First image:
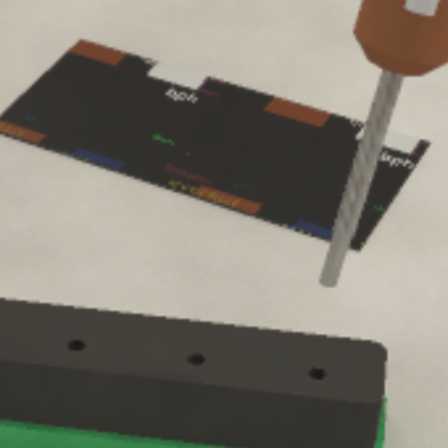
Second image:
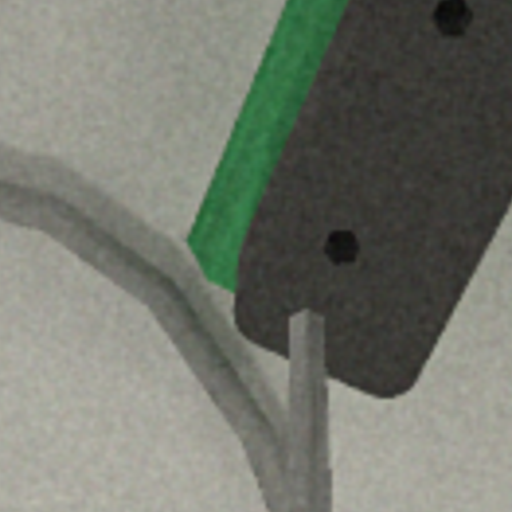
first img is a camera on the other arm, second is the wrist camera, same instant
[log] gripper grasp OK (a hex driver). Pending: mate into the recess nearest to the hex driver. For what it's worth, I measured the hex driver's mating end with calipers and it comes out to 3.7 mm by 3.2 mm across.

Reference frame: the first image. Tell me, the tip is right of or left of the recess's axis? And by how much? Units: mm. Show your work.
Tip at (327, 283), recess at (317, 373)
Gap along the axis ≈ 22.5 mm
Pushed straight in, it lands at (315, 385)
Its miss has a component of 0.9 px left
Scale that way ≈ 5.21 px/mm
Offset = 0.9 / 5.21 = 0.2 mm
So: 0.2 mm left

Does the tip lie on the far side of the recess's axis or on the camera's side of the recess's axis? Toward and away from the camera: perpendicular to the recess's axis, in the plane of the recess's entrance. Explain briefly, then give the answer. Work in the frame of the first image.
The first image: tip at (327, 283), recess at (317, 373)
The second image: tip at (306, 325), recess at (342, 247)
Let g be the gap along the axis, d the offset away from the first image's camera, and s the offset to the right in the first image
s ≈ -0.2 mm
In the first image it looks 16.0 mm out along the axis: 0.81 g + 0.59 d = 16.0
In the second image it looks -3.4 mm across the axis (right is positive): 0.9 d - 0.43 s = -3.4
Solving: g = 22.6 mm, d = -3.9 mm
So: camera's side

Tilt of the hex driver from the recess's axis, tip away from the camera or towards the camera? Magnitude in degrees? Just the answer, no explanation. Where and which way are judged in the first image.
6° towards

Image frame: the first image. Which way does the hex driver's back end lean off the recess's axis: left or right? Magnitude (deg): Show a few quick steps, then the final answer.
Tip at (327, 283)
30 mm back along its center line: (379, 118)
If it were straight, that would be at (347, 120)
The difference has a component of 31.3 px right
At about 6.25 px/mm, that's 31.3 / 6.25 = 5.0 mm
Its back end leans asin(5.0 / 30) = 10° that way, so its tip points left
So: 10° right
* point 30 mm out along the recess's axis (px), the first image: (334, 234)
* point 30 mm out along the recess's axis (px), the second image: (344, 380)
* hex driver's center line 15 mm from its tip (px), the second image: (308, 430)
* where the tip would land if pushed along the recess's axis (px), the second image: (308, 230)

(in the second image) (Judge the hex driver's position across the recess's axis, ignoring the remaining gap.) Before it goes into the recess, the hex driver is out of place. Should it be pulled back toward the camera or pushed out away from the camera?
Pushed out

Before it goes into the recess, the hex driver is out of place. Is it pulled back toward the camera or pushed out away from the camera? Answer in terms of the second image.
Pulled back
